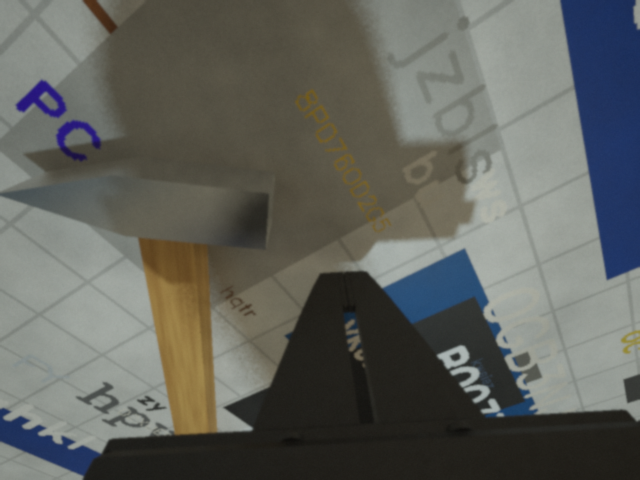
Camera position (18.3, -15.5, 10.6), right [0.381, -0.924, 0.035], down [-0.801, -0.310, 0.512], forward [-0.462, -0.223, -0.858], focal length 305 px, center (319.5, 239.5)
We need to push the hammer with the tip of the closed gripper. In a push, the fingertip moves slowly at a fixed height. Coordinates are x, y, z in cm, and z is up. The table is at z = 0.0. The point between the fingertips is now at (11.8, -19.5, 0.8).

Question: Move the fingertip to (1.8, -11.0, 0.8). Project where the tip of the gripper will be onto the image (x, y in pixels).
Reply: (101, 378)

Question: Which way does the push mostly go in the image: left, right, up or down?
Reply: left

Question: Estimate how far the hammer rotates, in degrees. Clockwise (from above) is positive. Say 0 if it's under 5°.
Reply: 32

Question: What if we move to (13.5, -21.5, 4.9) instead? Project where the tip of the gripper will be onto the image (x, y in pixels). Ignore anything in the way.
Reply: (448, 340)

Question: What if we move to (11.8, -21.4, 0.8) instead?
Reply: (384, 287)

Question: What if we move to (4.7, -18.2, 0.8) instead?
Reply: (259, 373)

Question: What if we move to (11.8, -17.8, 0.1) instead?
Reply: (302, 251)
